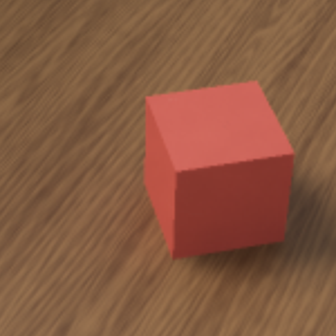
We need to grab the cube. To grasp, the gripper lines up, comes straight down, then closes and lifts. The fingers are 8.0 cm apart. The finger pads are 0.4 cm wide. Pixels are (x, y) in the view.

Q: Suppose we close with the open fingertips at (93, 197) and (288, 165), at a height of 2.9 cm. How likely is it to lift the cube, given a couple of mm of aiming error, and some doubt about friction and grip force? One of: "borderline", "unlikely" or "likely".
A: likely
